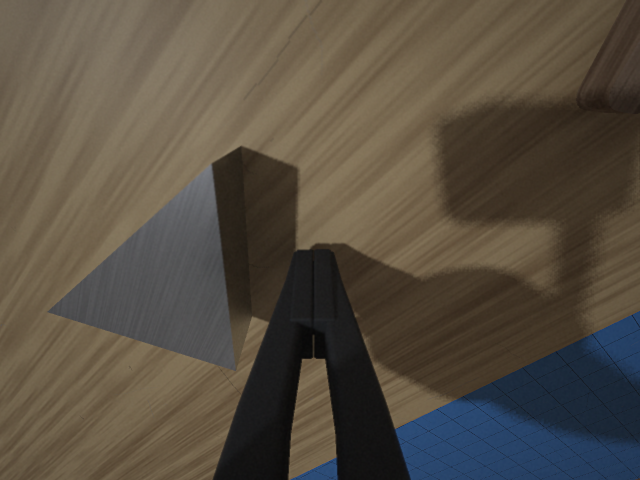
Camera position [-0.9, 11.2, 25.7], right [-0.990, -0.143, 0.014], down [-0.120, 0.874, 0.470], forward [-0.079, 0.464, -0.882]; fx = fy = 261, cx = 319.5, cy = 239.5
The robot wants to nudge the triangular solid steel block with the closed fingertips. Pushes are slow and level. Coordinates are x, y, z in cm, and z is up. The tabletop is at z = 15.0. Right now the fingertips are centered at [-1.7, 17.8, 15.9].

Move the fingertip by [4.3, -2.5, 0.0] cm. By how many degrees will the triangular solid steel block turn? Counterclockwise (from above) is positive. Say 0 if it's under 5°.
28

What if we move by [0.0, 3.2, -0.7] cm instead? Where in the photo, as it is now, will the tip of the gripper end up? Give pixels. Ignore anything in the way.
[306, 311]

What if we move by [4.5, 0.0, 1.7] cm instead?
[195, 281]

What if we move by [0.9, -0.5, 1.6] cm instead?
[292, 278]

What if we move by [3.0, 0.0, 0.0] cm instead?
[245, 261]
